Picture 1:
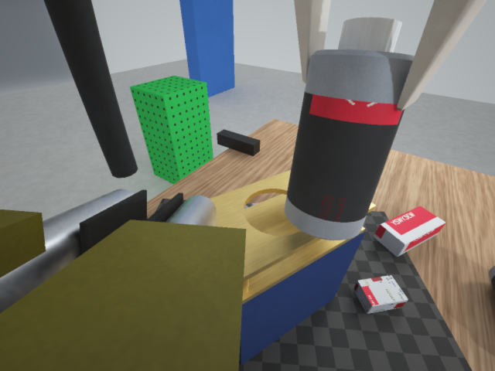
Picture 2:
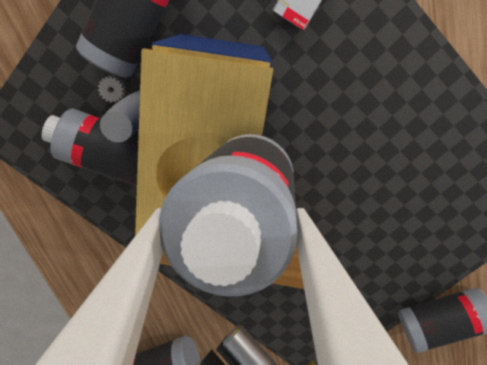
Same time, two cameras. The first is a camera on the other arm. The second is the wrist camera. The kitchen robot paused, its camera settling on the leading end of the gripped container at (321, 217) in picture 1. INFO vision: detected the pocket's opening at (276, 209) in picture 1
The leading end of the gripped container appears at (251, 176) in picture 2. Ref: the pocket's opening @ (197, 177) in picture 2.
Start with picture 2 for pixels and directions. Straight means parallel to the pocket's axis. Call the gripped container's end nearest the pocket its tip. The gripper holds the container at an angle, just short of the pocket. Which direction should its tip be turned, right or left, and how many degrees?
Left, 8 degrees
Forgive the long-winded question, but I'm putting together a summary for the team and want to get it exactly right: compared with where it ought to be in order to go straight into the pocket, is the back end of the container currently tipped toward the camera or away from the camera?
Toward
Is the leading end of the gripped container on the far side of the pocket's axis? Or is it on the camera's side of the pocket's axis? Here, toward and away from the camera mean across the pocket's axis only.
Camera's side
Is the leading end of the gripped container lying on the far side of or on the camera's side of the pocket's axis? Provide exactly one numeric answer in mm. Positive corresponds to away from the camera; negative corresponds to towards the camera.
-10
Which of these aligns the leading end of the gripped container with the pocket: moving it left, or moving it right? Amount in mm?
Left, 30 mm
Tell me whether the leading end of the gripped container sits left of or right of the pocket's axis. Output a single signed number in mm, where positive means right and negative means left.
+30
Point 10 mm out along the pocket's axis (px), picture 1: (277, 199)
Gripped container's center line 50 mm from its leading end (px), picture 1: (341, 138)
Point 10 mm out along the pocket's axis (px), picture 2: (195, 184)
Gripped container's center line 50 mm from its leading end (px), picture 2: (239, 201)
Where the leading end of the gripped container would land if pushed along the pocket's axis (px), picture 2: (250, 167)
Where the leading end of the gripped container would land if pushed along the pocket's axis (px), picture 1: (316, 232)
